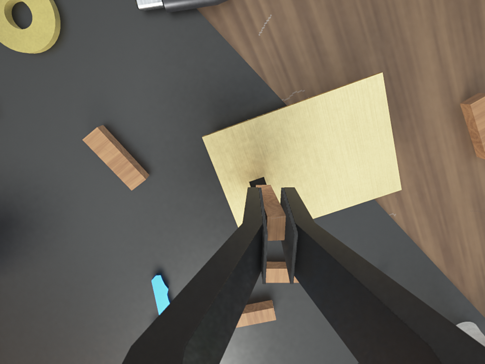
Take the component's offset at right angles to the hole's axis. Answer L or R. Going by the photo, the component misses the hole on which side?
R
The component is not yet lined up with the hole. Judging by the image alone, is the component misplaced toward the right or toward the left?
Toward the right
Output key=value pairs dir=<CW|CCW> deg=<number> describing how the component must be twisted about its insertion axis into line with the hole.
dir=CCW deg=19
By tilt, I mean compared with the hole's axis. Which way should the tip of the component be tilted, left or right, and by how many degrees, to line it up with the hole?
Right, 2 degrees
